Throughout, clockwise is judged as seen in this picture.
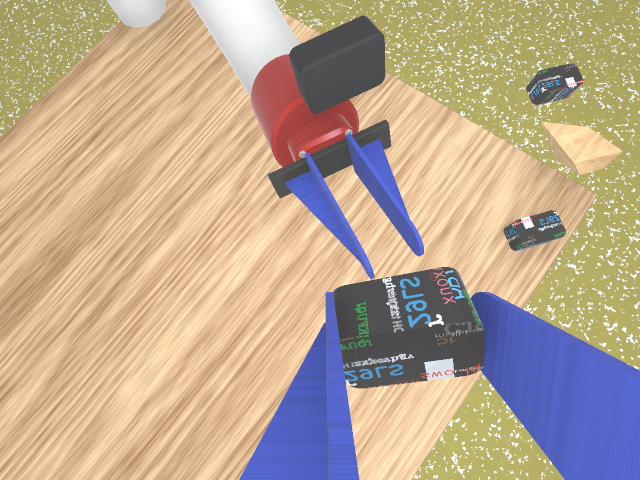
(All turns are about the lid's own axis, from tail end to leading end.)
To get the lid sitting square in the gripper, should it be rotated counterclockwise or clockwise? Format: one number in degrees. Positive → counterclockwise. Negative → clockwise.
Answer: -16
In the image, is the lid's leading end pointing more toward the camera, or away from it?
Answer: Away
